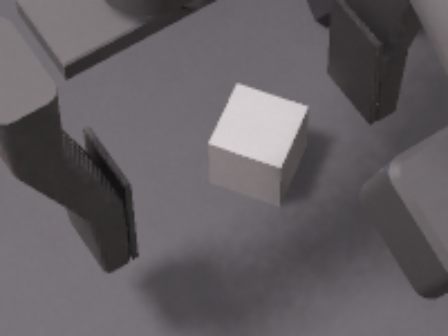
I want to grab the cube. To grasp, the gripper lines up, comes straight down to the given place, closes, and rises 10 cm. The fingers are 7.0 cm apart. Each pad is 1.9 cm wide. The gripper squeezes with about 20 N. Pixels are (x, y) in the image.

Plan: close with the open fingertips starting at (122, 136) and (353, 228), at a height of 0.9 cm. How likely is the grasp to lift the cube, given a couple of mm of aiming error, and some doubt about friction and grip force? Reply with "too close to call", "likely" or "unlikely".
likely
